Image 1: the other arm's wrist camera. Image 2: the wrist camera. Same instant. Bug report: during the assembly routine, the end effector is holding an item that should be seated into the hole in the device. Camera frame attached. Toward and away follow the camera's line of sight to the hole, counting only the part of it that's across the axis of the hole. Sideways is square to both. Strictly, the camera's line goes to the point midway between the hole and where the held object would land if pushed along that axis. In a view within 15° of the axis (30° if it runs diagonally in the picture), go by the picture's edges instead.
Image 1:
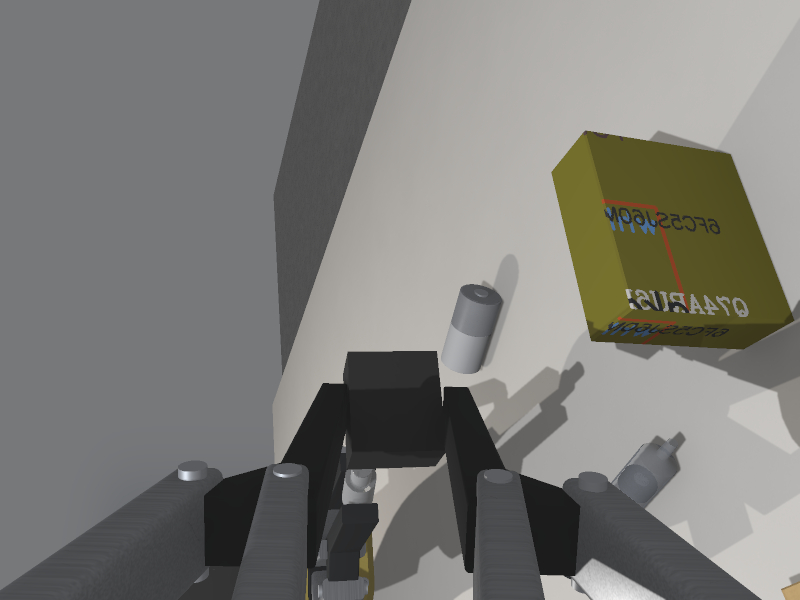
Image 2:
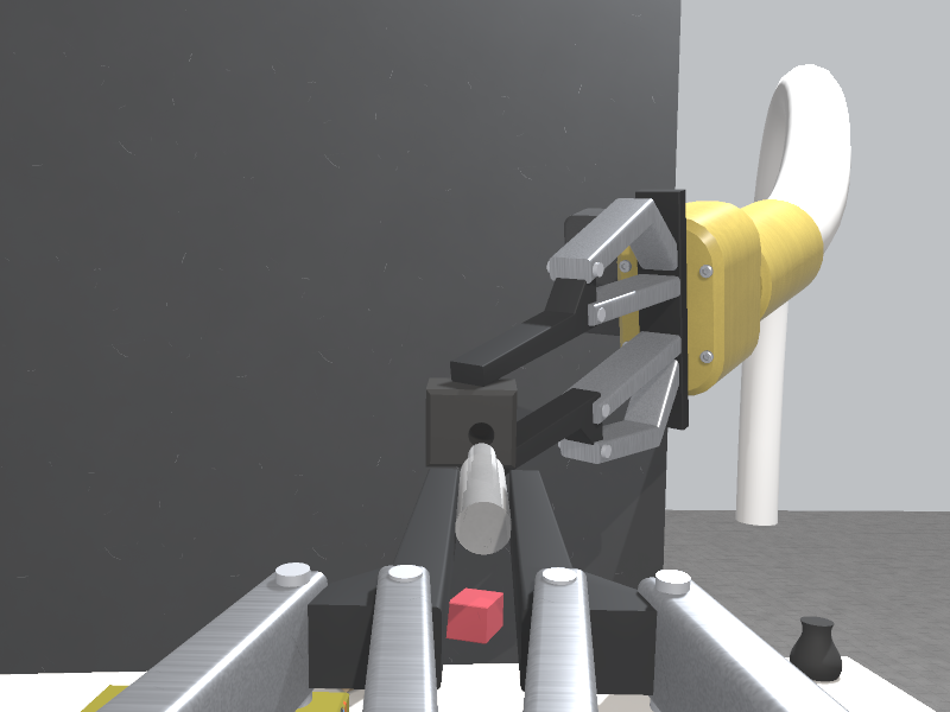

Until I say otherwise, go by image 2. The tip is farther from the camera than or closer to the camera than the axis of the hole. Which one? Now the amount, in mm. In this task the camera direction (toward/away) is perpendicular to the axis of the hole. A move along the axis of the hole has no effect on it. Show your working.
Image 2: tip at (481, 455), hole at (481, 435)
Image 1: tip at (362, 466), hole at (393, 431)
Let g be the gap along the axis, d the offset away from image 2's camera, and s the offset to the right in image 2
s ≈ 0.2 mm
In image 2 it looks 4.7 mm out along the axis: 0.27 g + 0.96 d = 4.7
In image 1 it looks 13.1 mm out along the axis: 0.32 g - 0.44 d + 0.84 s = 13.1
Solving: g = 34.0 mm, d = -4.7 mm
Final answer: 4.7 mm closer
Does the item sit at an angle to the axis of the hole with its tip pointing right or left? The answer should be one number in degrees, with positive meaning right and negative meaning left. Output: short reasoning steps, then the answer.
Tip at (481, 455)
30 mm back along its center line: (483, 508)
If it were straight, that would be at (481, 500)
The difference has a component of 1.7 px right
At about 5.06 px/mm, that's 1.7 / 5.06 = 0.3 mm
Its tail end leans asin(0.3 / 30) = 1° that way, so its tip points left
Final answer: -1
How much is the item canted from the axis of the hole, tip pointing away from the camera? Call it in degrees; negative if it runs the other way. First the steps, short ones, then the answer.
If it were straight, the item would be seen about 17° from end-on
It's seen about 20° from end-on
Its tail end leans 20 - 17 = 3° farther from the camera, so its tip points closer to the camera
Final answer: -3
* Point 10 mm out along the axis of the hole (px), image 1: (388, 442)
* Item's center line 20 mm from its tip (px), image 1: (359, 483)
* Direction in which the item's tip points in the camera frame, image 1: [0.09, -0.48, -0.88]
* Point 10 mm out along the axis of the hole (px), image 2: (481, 445)
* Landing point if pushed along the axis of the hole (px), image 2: (482, 419)
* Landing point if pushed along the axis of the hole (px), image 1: (375, 432)
